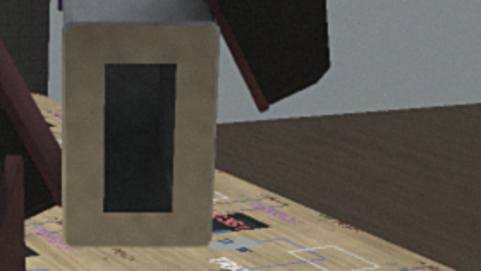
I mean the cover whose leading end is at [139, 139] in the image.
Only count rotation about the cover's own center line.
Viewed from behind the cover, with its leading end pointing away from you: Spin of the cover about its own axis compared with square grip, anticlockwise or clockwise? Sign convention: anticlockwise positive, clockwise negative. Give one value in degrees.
27
